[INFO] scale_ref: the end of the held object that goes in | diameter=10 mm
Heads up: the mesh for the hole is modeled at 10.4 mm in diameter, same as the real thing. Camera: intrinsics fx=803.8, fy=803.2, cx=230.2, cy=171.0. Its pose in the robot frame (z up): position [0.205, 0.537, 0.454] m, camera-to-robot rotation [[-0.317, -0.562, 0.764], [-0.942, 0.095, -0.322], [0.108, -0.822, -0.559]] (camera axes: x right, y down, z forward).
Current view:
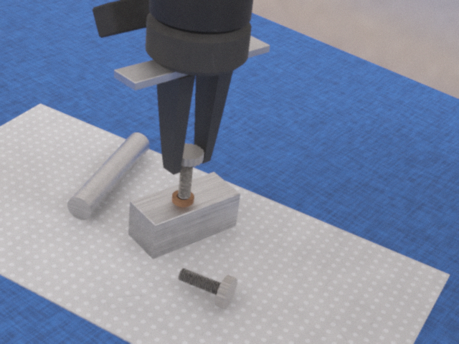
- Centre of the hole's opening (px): x=183, y=196
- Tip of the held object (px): x=184, y=195
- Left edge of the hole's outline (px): x=176, y=195
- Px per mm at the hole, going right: 1.3
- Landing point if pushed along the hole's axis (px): x=184, y=197
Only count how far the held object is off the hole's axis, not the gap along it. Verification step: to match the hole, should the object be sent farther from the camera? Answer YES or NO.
YES
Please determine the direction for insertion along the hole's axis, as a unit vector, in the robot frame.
[0.00, 0.00, -1.00]
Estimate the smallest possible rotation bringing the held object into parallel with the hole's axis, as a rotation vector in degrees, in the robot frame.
[0, -3, 0]
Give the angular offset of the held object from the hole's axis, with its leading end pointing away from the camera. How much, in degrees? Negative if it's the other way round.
-2.6
